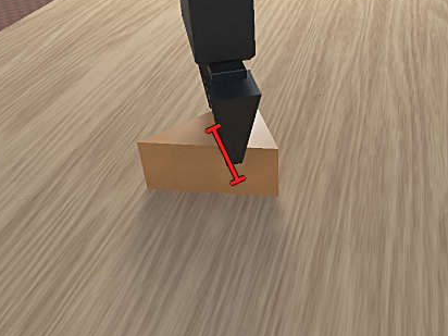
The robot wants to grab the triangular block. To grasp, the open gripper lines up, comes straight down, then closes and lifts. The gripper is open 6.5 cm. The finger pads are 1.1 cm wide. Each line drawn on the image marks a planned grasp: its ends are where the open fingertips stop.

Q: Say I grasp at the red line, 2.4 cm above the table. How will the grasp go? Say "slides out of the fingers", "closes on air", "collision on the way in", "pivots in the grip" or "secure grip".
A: secure grip
